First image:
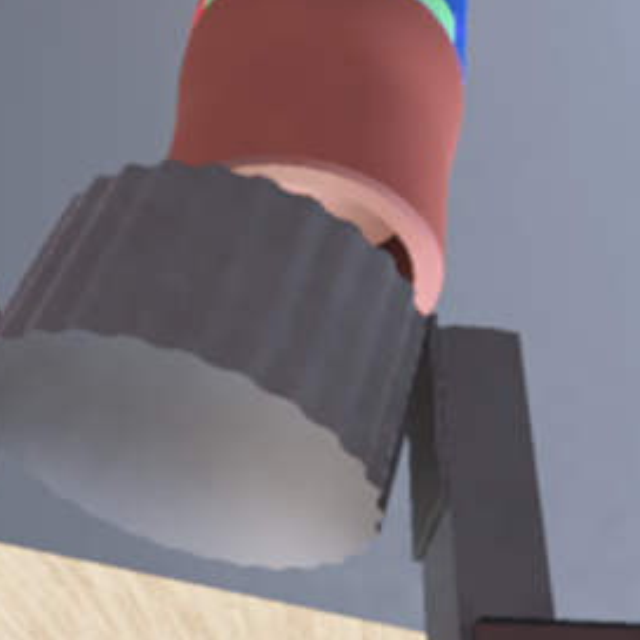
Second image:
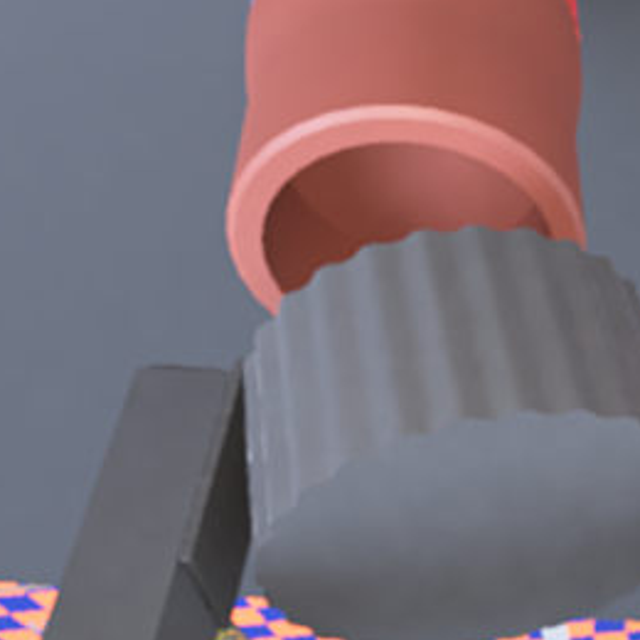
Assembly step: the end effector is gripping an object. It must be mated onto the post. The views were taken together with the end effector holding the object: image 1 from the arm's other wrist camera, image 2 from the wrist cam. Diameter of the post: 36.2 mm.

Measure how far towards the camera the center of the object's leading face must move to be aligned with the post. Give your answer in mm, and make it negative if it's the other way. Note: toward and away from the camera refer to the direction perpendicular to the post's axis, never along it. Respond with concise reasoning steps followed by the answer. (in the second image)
The second image: leading end at [458, 380], post at [412, 260]
The first image: leading end at [241, 310], post at [292, 273]
Let g be the gap along the axis, d the offset away from the second image's camera, and s the offset to the right in the second image
s ≈ 4.9 mm
In the second image it looks 11.8 mm out along the axis: 0.7 g + 0.71 d - 0.02 s = 11.8
In the first image it looks 4.9 mm out along the axis: 0.76 g - 0.64 d - 0.01 s = 4.9
Solving: g = 11.3 mm, d = 5.6 mm
Answer: 5.6
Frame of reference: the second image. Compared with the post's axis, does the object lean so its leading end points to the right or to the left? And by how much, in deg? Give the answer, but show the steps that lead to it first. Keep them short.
Leading end at [458, 380]
20 mm back along its center line: [495, 547]
If it were straight, that would be at [458, 552]
The difference has a component of 36.3 px to the right
At about 10.98 px/mm, that's 36.3 / 10.98 = 3.3 mm
Its tail end leans asin(3.3 / 20) = 9° that way, so its leading end points to the left
Answer: Left, 9°
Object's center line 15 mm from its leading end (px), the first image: [193, 423]
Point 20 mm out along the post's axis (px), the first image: [269, 412]
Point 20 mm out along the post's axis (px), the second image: [406, 415]
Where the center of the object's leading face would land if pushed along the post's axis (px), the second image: [459, 300]
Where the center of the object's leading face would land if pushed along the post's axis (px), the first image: [256, 234]
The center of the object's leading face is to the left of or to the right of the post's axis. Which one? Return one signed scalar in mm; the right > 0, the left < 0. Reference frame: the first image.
-5.0
